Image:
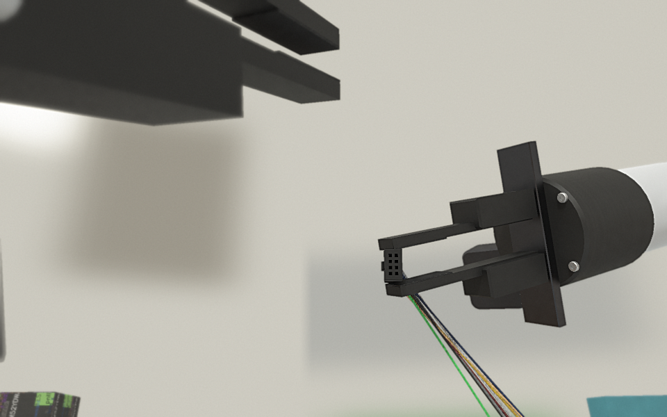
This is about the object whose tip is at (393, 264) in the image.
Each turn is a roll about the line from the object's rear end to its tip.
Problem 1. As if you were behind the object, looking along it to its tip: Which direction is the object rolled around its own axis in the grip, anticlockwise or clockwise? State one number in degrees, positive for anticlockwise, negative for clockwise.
9
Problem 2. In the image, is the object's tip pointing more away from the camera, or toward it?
toward
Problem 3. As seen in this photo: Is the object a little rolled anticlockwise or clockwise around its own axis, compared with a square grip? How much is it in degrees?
clockwise, 9 deg
